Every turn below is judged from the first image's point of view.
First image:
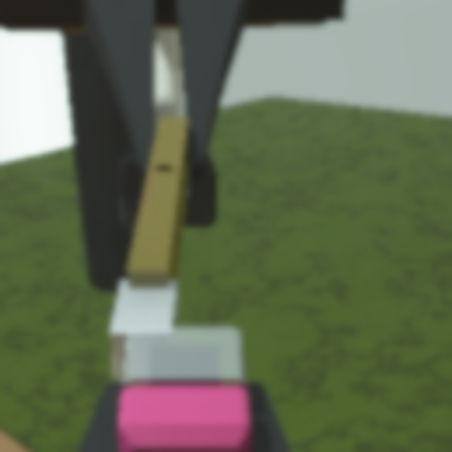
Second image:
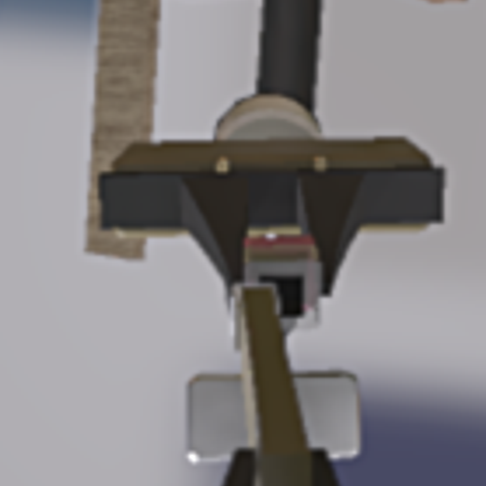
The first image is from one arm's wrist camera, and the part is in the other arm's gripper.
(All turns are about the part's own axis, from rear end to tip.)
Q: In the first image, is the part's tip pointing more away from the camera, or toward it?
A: Toward
